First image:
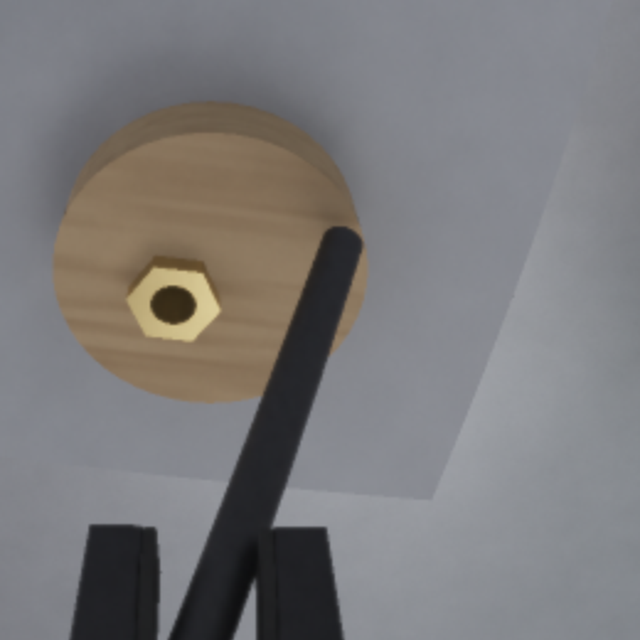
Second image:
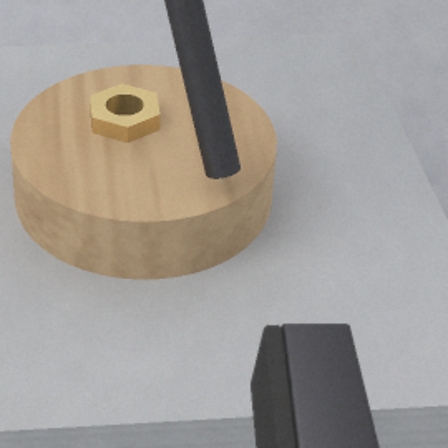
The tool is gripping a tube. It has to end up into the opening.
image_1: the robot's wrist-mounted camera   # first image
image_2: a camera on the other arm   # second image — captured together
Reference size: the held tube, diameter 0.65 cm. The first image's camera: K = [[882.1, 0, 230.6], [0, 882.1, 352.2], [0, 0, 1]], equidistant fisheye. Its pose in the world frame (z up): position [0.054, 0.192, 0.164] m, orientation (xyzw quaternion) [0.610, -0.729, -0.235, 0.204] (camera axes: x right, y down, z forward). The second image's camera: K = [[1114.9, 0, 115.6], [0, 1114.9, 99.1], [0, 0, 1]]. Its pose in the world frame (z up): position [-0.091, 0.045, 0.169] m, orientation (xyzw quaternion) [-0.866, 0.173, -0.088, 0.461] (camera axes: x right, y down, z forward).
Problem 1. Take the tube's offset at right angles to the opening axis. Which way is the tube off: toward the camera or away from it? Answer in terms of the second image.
Toward the camera, 22 mm.

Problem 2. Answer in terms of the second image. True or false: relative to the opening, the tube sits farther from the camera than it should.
False

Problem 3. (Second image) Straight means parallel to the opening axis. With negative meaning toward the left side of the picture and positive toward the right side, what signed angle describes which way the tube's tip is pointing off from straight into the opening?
+14°

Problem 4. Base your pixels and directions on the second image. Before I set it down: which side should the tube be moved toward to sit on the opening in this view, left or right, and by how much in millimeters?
Left, 19 millimeters

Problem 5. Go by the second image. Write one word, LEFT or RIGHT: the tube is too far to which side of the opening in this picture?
RIGHT

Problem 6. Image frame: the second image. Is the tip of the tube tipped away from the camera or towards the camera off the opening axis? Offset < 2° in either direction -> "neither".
Towards

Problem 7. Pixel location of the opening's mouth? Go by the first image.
(173, 305)

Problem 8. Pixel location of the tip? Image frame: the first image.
(342, 243)

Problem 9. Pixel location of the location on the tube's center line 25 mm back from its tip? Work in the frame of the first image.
(303, 356)

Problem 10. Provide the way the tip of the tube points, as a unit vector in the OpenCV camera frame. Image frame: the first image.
[0.30, -0.69, 0.66]

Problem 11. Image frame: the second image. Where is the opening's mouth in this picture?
(124, 104)

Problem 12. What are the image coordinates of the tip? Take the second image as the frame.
(223, 171)

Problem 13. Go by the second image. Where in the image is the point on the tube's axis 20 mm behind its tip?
(199, 67)

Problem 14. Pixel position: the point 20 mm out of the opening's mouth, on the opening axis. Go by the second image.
(124, 16)

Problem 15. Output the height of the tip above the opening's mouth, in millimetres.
1

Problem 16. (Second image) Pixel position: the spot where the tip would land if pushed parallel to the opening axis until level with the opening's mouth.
(222, 176)

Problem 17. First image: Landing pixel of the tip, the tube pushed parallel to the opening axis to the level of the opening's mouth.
(341, 238)

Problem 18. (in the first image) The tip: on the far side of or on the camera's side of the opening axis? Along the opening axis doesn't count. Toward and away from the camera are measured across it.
Camera's side
